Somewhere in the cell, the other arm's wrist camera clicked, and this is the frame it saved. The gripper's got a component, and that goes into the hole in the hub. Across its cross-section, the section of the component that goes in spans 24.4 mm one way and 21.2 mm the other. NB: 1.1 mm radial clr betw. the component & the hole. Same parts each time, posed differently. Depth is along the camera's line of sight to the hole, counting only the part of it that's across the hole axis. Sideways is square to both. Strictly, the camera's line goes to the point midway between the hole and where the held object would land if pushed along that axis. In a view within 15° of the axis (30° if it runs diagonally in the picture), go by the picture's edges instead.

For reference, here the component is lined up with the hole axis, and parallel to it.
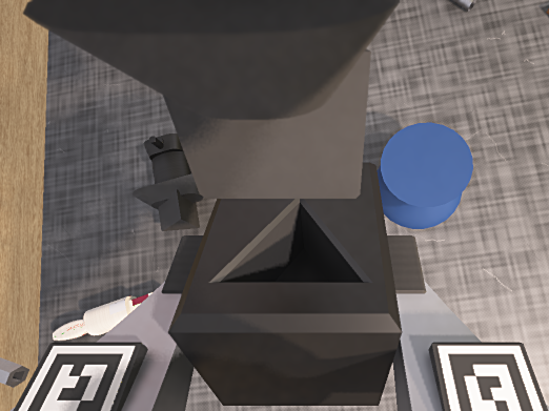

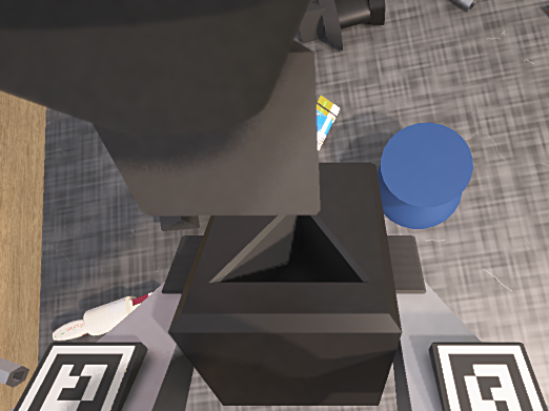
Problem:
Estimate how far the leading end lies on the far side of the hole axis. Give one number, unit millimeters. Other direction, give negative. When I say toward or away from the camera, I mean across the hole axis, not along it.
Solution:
-4.2

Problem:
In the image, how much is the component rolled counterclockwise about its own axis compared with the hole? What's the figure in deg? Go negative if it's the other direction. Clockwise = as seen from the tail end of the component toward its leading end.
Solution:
+1

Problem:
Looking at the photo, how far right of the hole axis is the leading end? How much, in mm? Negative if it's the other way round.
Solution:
-7.1
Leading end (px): (241, 186)
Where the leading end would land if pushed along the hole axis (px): (262, 269)
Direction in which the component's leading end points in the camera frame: [0.00, 0.67, 0.74]
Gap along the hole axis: 20.2 mm

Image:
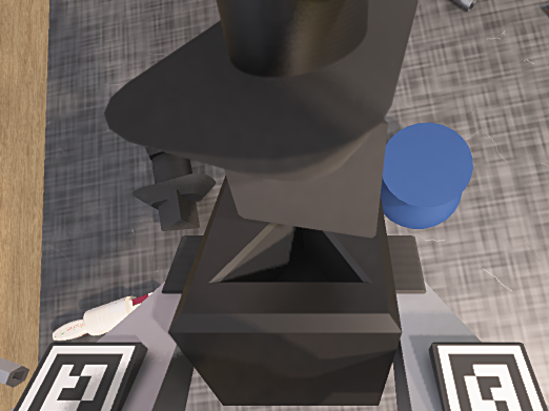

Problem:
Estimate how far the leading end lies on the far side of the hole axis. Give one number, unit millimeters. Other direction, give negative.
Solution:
+0.3

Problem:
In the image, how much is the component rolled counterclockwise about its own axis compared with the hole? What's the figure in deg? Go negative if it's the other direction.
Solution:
-13

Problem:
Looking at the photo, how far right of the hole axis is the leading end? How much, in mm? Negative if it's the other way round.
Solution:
+5.0
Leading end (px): (315, 203)
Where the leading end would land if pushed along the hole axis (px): (317, 245)
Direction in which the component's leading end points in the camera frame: [0.02, 0.65, 0.76]
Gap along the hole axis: 11.5 mm

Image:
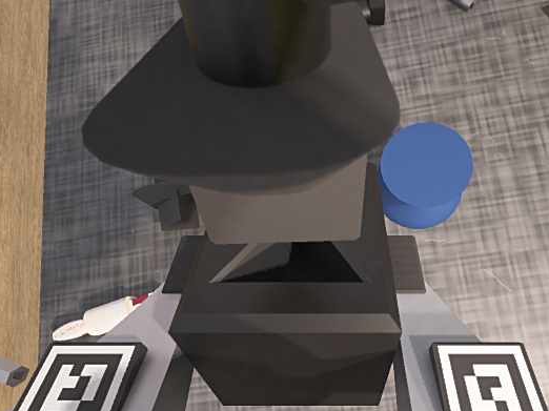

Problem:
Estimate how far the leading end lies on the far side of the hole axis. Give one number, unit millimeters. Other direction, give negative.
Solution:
-2.3

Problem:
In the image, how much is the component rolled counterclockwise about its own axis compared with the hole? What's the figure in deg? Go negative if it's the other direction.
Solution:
+3

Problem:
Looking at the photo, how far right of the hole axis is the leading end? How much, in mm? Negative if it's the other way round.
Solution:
-0.3
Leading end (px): (288, 215)
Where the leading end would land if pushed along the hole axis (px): (293, 256)
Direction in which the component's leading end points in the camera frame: [0.00, 0.67, 0.74]
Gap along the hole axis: 11.3 mm

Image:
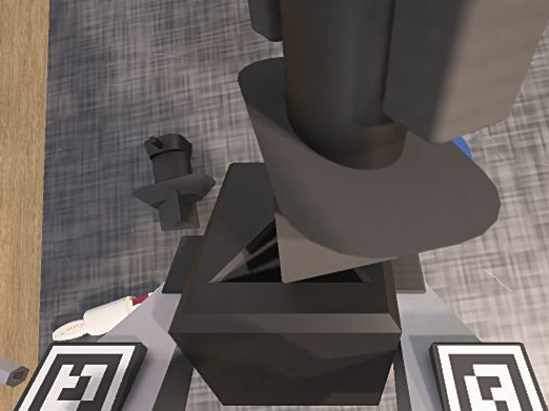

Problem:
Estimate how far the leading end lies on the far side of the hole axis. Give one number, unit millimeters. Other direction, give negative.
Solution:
-0.8

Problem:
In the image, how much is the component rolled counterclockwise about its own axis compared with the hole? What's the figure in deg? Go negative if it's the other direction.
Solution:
+18

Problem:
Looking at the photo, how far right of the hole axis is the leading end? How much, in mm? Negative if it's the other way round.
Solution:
+8.1
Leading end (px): (333, 246)
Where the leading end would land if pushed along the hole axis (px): (333, 248)
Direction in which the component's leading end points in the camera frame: [-0.05, 0.67, 0.74]
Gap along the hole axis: 0.8 mm

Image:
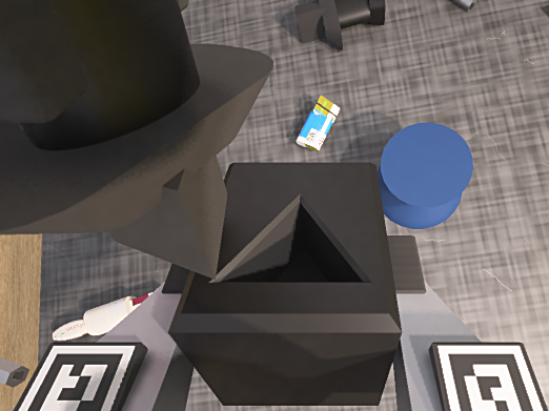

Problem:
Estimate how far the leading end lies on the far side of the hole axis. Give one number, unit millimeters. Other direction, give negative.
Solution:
+8.1

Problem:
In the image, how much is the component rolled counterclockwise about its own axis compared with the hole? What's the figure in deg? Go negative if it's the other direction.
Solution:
-23

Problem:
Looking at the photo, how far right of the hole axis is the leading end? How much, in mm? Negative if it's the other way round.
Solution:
-19.9
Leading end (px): (188, 237)
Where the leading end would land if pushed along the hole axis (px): (192, 247)
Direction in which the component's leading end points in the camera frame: [0.00, 0.67, 0.74]
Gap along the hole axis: 2.9 mm

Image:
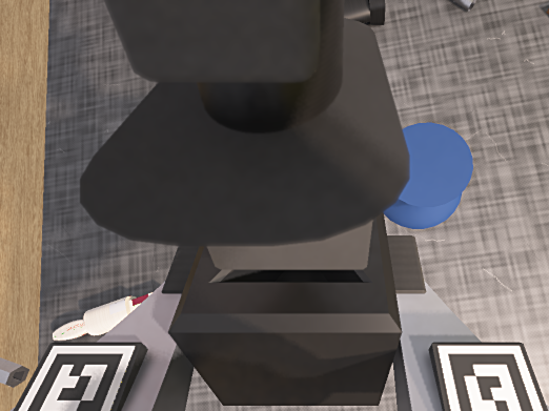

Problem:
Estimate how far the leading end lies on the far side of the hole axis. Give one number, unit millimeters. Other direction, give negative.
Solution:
-6.6

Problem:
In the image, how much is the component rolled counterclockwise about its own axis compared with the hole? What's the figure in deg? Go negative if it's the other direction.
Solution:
0

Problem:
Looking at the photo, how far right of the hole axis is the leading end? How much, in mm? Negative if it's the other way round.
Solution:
+0.3
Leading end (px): (295, 240)
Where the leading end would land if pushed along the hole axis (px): (298, 271)
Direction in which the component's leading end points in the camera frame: [0.00, 0.67, 0.74]
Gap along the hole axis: 9.0 mm

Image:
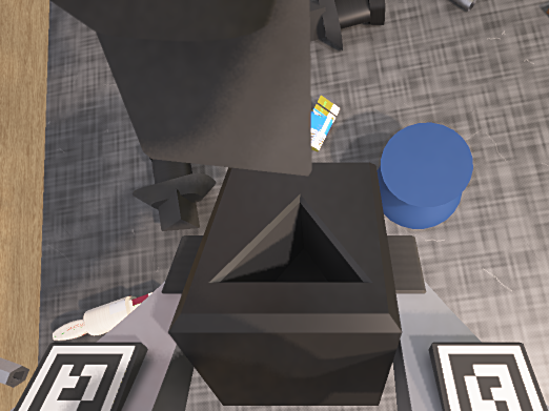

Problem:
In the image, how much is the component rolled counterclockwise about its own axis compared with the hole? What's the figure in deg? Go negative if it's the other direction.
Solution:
-9

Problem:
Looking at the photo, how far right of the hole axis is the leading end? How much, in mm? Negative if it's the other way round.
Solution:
-5.7
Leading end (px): (244, 145)
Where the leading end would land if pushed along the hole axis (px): (266, 249)
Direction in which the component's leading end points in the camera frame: [-0.03, 0.72, 0.70]
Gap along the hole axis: 23.9 mm
